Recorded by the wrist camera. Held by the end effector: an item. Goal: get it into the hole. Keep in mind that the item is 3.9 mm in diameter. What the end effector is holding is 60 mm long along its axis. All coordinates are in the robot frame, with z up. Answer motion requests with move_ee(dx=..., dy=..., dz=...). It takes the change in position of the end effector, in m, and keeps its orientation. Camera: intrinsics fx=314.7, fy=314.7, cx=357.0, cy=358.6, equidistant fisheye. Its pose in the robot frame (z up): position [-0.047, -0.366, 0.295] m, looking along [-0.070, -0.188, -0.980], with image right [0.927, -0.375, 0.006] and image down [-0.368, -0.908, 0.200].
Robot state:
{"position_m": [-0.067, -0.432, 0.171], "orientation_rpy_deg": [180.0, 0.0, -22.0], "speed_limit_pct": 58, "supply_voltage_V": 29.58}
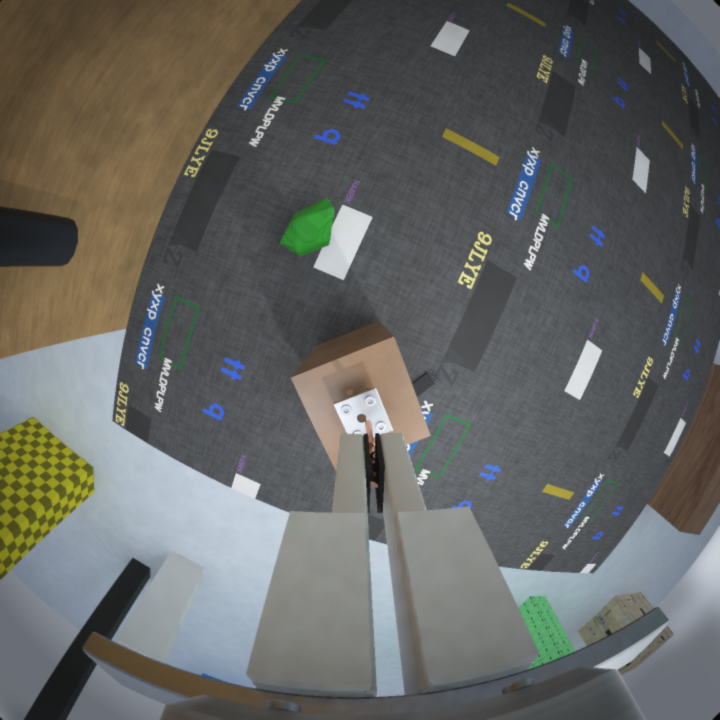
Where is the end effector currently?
[-0.067, -0.432, 0.171]
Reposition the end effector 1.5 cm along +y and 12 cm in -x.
move_ee(dx=-0.120, dy=0.015, dz=0.000)
